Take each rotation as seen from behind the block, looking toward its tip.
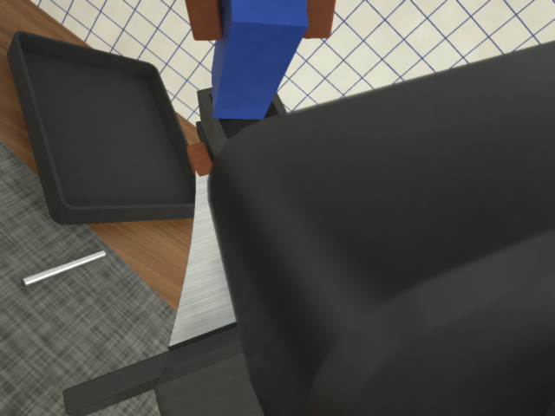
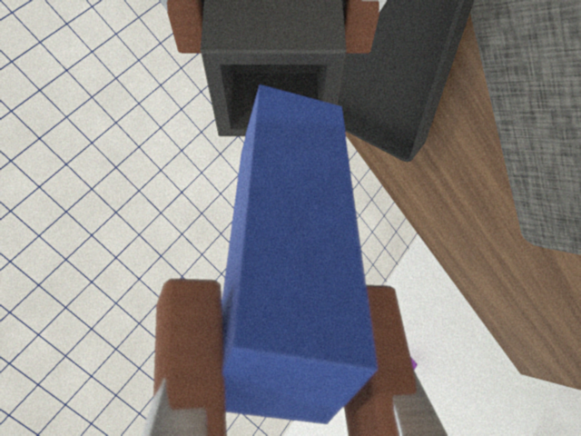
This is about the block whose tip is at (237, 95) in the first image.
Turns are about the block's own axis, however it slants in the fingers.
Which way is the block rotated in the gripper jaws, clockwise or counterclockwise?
Counterclockwise
